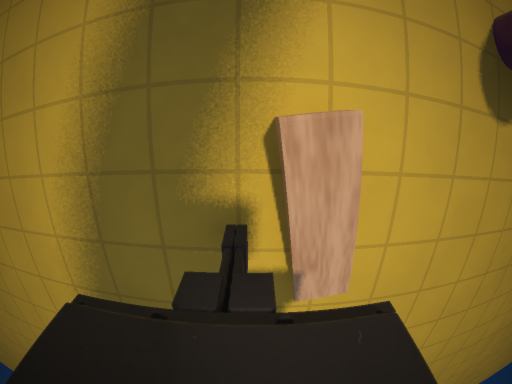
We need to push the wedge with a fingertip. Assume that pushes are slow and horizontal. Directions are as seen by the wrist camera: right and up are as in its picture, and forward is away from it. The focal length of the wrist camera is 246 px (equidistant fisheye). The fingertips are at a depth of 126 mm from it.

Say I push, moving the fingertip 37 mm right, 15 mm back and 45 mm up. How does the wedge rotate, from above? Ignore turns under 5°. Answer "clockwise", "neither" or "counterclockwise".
clockwise

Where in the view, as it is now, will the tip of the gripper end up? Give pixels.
[315, 151]
